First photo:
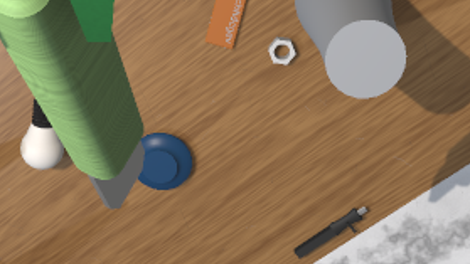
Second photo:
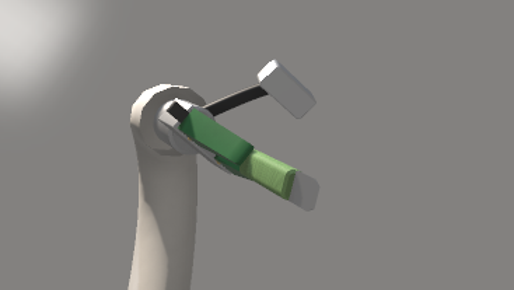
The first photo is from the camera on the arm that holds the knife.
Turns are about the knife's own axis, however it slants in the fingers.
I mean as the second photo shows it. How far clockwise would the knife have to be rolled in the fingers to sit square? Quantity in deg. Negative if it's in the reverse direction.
26.6

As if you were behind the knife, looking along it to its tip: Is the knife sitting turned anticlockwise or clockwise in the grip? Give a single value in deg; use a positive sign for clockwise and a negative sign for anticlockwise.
26.6

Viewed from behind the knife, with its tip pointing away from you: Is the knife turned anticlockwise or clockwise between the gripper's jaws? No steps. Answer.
clockwise

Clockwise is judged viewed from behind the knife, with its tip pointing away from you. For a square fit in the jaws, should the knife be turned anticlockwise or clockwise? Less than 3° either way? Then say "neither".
anticlockwise
